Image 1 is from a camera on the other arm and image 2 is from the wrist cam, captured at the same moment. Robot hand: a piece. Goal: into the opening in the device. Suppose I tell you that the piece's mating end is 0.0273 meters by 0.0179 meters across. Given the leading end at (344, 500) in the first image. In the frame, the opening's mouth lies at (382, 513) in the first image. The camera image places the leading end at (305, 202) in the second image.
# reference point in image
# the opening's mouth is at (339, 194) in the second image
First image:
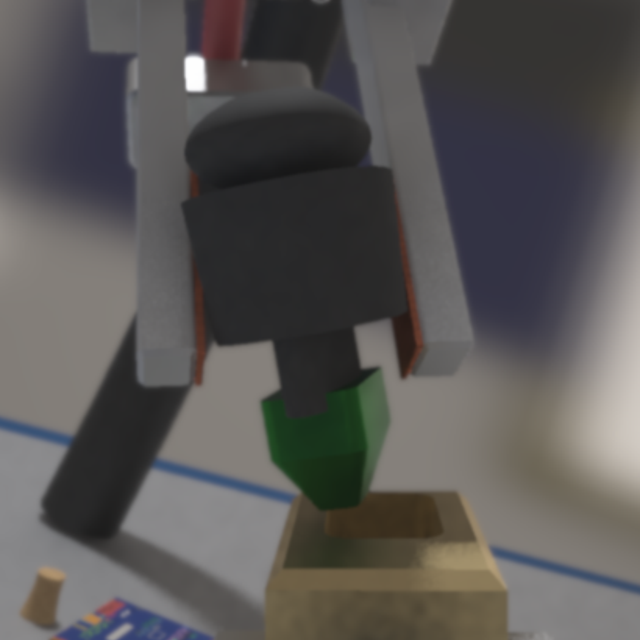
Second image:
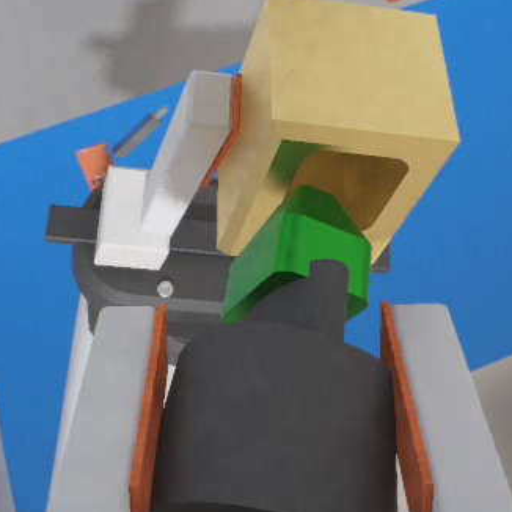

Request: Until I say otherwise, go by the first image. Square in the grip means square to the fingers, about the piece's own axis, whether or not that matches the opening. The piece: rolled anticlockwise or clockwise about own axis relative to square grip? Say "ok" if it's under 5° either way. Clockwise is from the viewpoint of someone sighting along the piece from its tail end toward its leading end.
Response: Clockwise
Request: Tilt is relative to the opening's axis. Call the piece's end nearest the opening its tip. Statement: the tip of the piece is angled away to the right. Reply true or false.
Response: true
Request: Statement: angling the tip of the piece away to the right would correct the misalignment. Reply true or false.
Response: false
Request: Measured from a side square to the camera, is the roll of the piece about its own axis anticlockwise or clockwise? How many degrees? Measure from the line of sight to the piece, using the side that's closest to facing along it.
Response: Clockwise, 16°
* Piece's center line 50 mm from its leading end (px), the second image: (269, 486)
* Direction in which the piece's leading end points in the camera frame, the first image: [0.17, 0.98, 0.02]
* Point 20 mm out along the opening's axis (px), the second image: (348, 293)
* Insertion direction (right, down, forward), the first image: [0.00, 1.00, 0.02]
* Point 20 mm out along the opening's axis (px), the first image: (382, 405)
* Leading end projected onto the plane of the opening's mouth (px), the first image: (344, 513)
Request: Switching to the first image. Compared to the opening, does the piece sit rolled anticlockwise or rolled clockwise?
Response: Clockwise
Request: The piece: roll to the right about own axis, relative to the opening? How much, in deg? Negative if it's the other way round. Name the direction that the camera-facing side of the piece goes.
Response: -12
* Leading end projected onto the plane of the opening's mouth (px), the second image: (305, 190)
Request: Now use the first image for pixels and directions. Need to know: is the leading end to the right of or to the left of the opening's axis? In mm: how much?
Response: Left, 7.0 mm
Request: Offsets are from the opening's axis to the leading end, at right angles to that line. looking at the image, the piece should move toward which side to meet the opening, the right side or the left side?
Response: the right side
